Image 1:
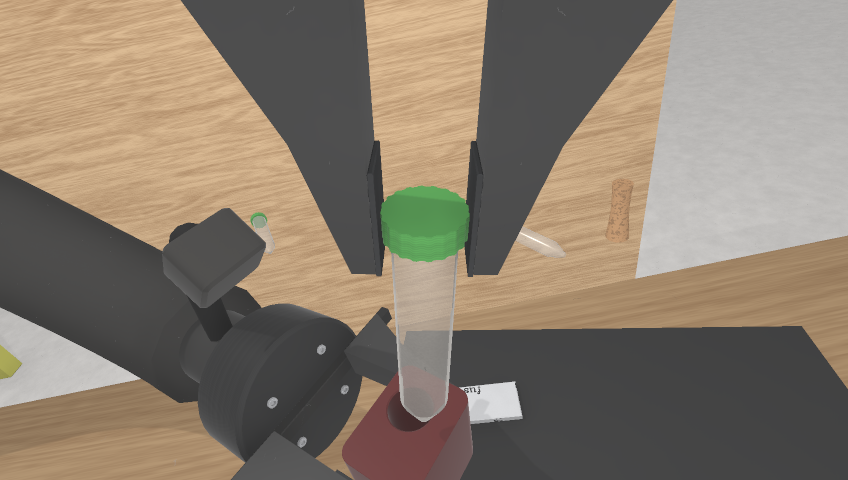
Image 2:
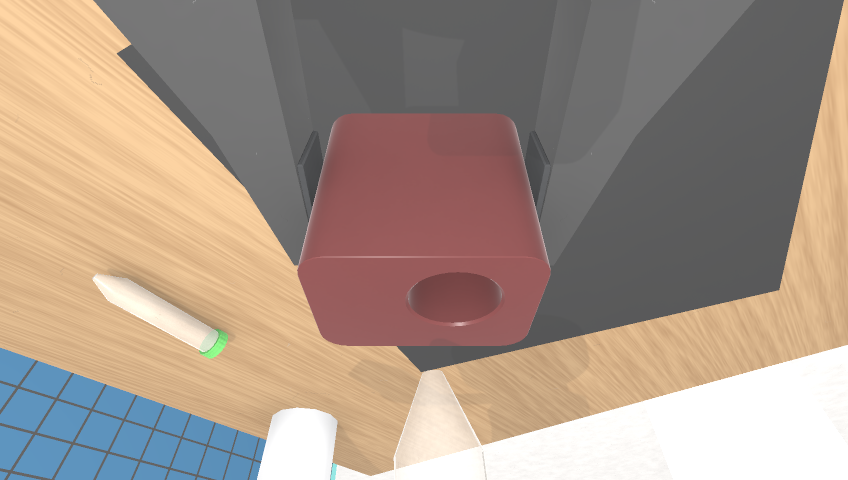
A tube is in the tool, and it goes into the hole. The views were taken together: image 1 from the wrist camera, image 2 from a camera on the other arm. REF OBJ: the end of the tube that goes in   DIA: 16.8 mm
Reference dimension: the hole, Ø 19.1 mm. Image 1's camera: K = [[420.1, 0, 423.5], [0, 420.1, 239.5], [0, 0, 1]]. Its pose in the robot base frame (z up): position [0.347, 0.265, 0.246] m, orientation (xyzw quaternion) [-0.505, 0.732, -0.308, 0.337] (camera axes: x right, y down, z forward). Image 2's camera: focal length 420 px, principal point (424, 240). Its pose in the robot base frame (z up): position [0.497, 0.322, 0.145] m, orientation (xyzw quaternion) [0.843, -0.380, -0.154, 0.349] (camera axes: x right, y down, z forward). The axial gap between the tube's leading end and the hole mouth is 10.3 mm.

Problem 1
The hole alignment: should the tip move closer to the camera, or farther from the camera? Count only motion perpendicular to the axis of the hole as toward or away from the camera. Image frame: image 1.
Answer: Farther
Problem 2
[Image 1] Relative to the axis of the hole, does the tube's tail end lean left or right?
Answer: Right
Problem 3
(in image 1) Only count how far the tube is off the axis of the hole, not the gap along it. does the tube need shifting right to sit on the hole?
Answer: no
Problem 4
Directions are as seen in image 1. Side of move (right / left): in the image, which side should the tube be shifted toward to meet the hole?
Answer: Left
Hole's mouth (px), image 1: (410, 407)
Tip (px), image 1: (423, 416)
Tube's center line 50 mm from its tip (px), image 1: (424, 330)
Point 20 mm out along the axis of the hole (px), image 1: (402, 380)
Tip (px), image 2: (432, 373)
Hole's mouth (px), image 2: (454, 301)
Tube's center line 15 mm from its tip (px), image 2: (438, 453)
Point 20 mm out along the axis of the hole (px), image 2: (460, 401)
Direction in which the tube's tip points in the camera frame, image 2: [-0.07, -0.82, 0.57]
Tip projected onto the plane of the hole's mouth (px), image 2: (431, 328)
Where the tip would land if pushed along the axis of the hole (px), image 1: (427, 430)
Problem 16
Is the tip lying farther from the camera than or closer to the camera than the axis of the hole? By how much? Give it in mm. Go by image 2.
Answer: Farther, 10.7 mm
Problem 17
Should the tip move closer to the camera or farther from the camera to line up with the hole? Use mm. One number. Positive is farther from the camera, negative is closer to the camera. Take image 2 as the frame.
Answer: -10.7
